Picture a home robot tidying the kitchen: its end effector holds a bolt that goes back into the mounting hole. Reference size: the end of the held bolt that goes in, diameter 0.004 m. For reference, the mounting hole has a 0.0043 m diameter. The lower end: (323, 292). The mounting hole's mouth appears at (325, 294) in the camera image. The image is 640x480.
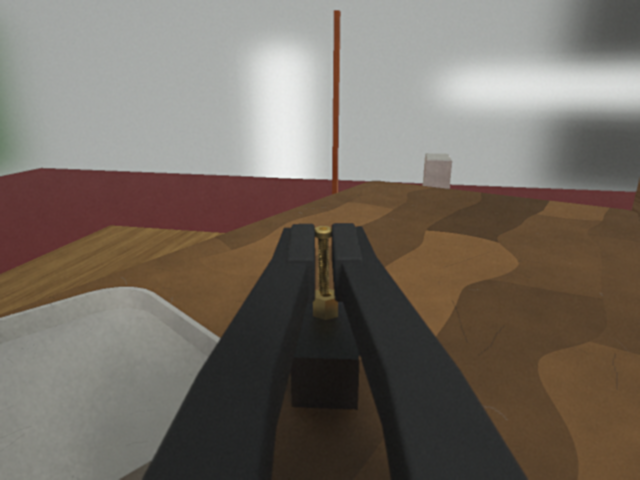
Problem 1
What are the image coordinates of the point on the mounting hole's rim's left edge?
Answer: (320, 294)

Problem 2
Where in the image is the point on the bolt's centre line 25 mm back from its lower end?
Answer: (323, 231)

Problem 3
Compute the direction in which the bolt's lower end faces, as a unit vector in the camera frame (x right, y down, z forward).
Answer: [0.01, 0.92, 0.40]

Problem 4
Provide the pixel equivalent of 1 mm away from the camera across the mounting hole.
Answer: 1.1

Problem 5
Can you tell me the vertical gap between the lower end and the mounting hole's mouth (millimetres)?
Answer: 7 mm

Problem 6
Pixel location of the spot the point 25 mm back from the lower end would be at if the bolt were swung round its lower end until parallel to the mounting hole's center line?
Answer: (324, 229)

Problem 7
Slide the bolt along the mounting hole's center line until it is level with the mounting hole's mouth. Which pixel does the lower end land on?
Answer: (323, 309)

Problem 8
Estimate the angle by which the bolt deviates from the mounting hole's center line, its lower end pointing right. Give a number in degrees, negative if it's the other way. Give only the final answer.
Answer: 1

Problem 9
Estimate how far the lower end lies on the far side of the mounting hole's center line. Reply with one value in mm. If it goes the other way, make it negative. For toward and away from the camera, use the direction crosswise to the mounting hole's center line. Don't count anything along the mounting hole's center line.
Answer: -13

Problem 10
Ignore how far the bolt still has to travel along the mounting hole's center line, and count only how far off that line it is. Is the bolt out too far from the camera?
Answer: No

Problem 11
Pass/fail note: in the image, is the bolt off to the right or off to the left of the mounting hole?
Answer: Off to the left

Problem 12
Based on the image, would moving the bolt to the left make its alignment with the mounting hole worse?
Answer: Yes

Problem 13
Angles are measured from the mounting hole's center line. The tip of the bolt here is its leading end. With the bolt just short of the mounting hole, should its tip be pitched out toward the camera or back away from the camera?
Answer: Out toward the camera
